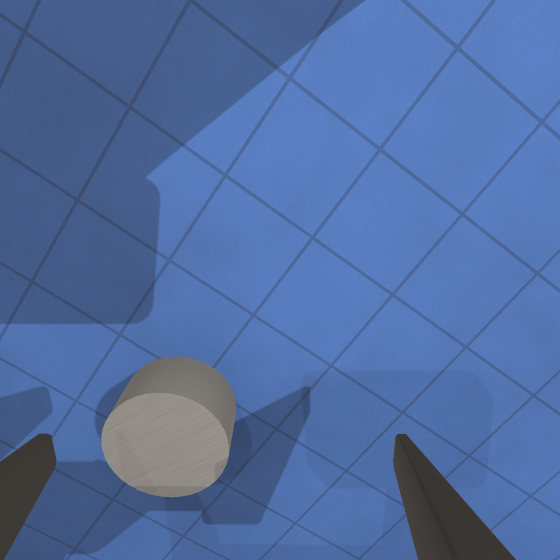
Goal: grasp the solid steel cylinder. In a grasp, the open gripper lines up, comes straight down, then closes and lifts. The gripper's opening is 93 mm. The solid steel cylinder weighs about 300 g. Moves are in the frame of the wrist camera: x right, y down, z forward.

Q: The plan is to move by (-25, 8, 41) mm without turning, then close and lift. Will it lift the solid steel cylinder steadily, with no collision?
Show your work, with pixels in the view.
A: Open fingertips: (42, 428) and (296, 428)
Their height above the table: 17 mm
Way in: clear.
The fingers overlap it by 7 mm from their tips.
Width at the pads: 44 mm
Once gripped, the pads press on it head-on.
Weight: about 300 g
Center of mass: (173, 425), 3 mm horizontally from the middle of where it's gripped
The pads can hold that.
Answer: Yes.

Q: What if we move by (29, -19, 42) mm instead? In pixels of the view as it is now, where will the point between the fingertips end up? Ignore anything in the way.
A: (316, 352)

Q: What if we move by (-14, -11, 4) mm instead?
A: (176, 403)
